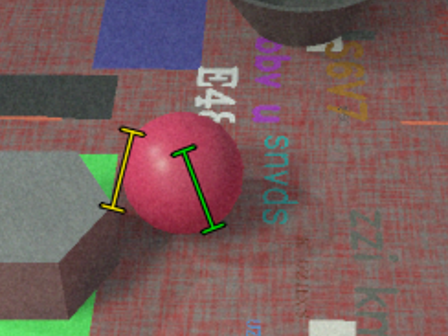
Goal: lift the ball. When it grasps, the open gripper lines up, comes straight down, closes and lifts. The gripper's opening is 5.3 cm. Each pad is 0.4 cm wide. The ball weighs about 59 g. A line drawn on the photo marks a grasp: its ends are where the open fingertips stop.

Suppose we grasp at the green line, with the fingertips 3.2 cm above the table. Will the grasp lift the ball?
No
